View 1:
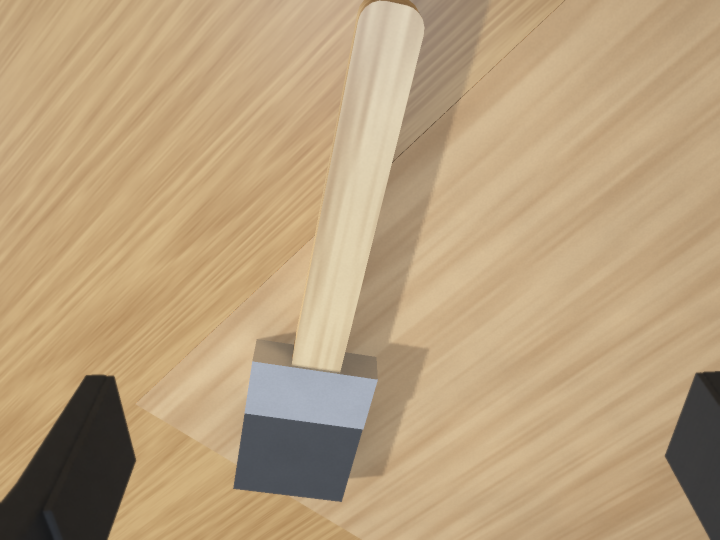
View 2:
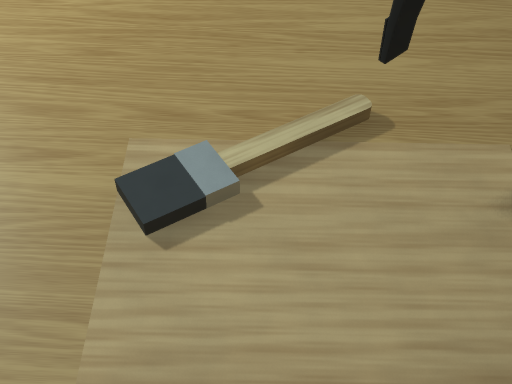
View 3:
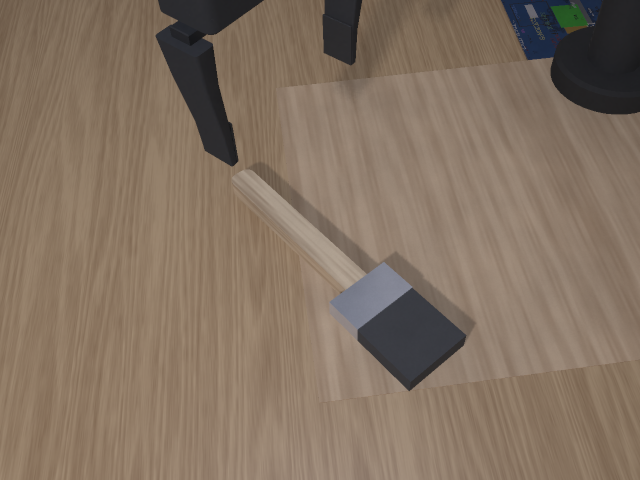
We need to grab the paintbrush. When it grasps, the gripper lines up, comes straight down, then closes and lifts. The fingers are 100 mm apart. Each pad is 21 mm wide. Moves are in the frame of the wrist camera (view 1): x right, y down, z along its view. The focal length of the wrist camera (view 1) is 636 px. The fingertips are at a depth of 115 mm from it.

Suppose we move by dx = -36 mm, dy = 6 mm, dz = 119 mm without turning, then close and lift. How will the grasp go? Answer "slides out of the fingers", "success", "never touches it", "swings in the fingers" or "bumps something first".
success

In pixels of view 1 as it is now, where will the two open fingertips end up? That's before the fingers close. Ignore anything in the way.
(148, 358) and (420, 357)

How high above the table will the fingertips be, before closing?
8 mm
